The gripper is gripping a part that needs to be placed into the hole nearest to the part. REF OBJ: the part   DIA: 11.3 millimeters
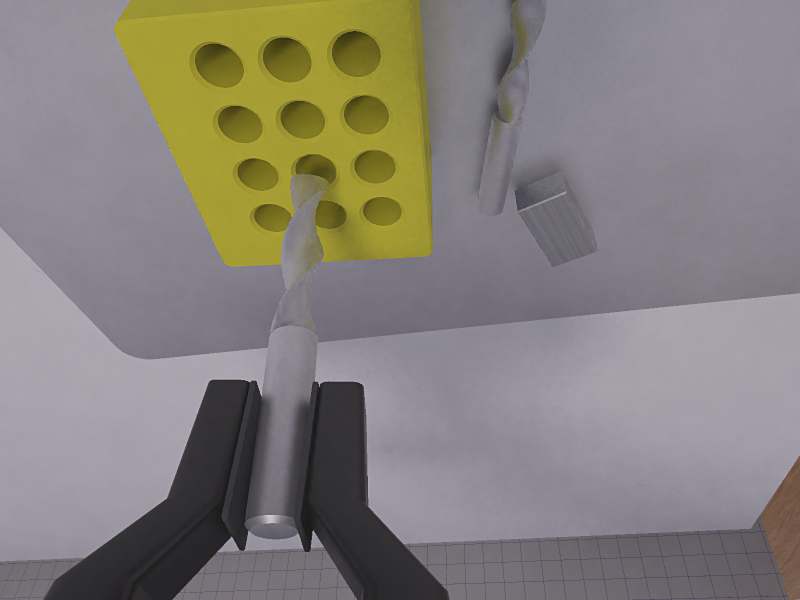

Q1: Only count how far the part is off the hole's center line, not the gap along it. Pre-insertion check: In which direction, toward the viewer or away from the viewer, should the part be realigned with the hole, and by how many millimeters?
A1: Away from the viewer, 3.8 mm

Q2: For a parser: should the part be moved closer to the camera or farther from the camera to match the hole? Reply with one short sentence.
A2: It should be moved farther from the camera.

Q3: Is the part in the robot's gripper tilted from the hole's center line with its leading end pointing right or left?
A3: Left

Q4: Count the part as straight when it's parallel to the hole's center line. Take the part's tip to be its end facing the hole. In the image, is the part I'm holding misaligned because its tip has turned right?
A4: No

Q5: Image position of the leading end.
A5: (309, 181)

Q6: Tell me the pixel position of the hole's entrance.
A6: (315, 173)

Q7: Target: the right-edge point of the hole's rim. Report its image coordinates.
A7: (335, 177)

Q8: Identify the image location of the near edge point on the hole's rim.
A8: (318, 157)

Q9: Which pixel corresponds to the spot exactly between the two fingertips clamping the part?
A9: (289, 401)

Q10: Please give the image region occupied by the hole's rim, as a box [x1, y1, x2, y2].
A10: [294, 157, 336, 189]

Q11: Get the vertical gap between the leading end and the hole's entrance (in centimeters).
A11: 0.83 cm

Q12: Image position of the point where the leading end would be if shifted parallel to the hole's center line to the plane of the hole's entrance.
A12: (313, 163)
